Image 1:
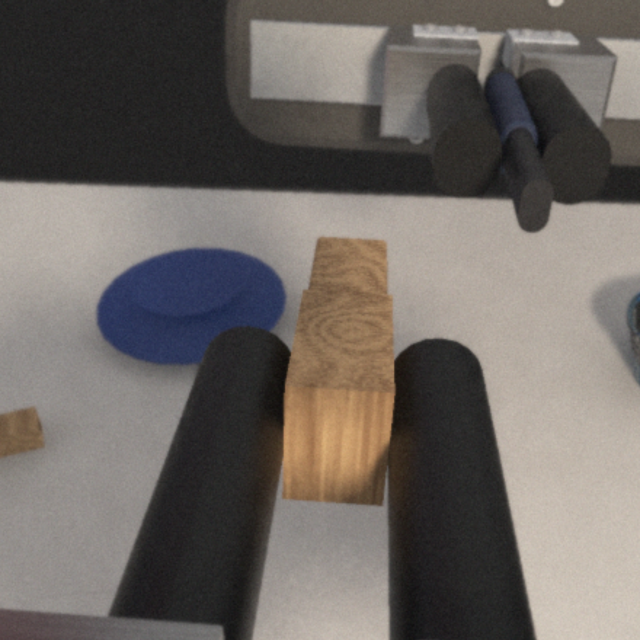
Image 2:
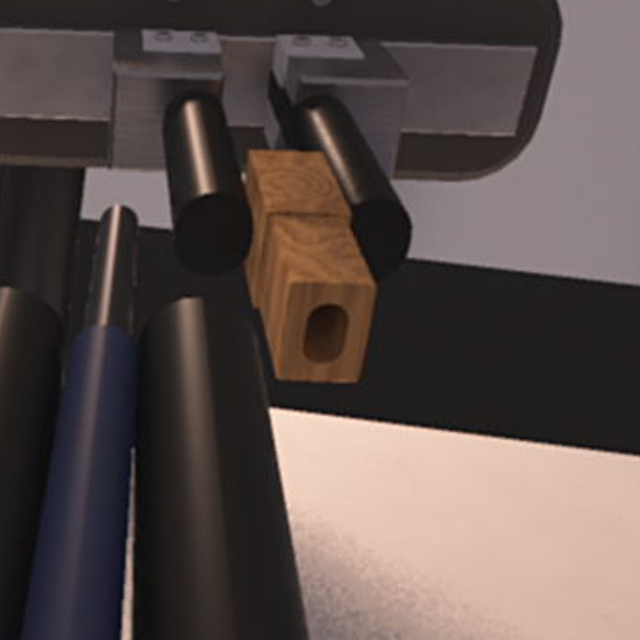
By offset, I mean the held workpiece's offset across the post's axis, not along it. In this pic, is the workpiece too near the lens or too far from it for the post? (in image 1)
Too far
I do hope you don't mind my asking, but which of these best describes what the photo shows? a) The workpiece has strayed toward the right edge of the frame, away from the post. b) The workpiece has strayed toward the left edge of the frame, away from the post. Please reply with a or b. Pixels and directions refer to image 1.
b
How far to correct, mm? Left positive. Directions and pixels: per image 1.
-31.4 mm
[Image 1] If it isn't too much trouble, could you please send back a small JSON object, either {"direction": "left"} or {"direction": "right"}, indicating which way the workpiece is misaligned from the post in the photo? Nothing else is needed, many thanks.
{"direction": "left"}
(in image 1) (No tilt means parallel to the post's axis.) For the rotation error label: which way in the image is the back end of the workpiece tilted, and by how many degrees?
Right, 3°
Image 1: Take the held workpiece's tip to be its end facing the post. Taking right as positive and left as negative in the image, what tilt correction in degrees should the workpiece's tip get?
3°
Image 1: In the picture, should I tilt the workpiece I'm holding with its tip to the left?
No
